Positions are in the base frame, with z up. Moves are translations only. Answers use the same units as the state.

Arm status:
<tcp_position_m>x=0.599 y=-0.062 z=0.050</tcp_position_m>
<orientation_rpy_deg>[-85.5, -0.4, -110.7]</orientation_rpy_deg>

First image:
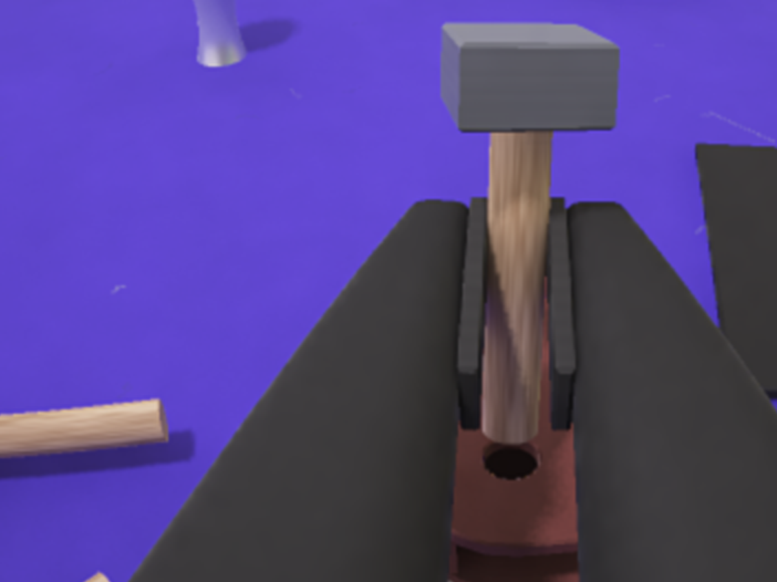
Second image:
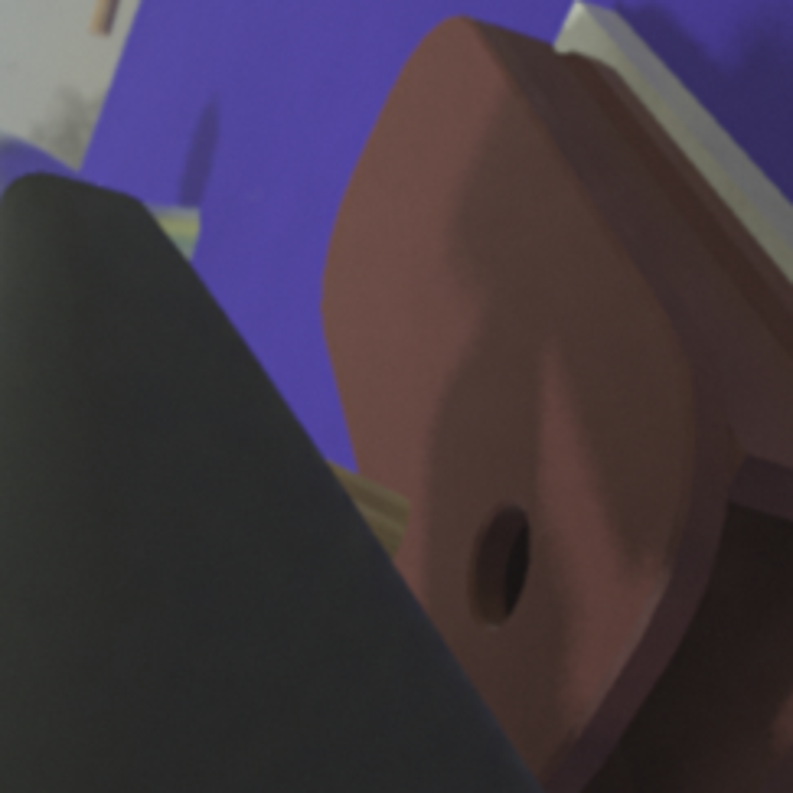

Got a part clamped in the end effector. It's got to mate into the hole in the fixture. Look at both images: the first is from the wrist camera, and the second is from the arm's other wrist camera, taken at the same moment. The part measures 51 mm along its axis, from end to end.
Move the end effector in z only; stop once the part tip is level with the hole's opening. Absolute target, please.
x=0.599 y=-0.062 z=0.042
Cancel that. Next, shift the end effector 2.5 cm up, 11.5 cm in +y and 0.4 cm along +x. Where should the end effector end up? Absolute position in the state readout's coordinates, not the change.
x=0.603 y=0.053 z=0.075
